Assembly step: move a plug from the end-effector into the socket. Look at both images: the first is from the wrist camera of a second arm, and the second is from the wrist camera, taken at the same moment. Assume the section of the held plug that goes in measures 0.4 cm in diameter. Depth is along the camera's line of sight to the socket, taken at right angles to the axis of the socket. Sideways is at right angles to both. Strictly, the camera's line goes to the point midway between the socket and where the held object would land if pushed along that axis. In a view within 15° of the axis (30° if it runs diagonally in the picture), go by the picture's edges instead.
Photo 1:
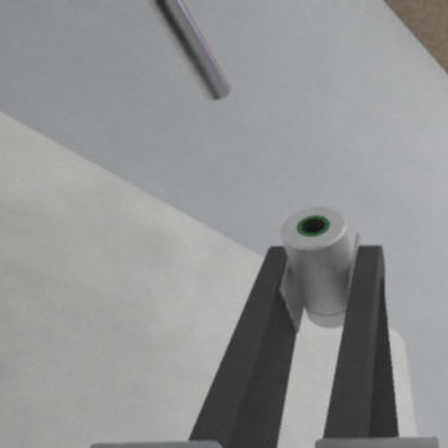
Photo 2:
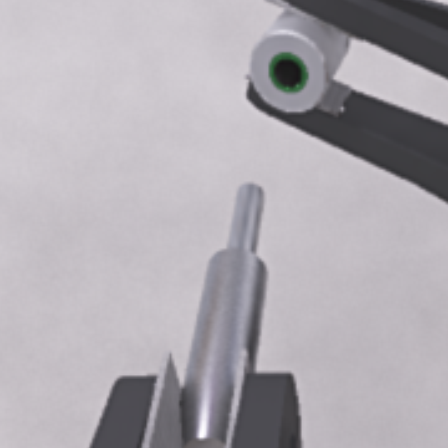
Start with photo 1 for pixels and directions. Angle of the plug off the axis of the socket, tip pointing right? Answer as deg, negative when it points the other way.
+10
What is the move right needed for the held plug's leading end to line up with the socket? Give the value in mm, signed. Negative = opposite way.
+8.2
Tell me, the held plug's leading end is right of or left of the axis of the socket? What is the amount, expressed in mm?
Left, 8.2 mm
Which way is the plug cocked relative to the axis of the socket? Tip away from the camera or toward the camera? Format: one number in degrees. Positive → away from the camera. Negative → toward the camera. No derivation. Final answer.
+7
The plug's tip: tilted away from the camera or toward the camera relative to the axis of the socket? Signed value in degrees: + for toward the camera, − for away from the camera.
-7
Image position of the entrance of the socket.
x=313, y=226
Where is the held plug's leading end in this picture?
x=219, y=95
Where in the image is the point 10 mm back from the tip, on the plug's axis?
x=180, y=27
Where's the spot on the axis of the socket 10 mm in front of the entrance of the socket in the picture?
x=301, y=181
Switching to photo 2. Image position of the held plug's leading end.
x=251, y=192
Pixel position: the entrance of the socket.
x=288, y=73
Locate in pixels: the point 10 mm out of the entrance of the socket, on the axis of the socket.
x=274, y=94
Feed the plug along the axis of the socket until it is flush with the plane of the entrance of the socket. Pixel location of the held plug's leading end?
x=291, y=124
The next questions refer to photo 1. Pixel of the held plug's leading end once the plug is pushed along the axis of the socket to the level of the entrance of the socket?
x=269, y=235
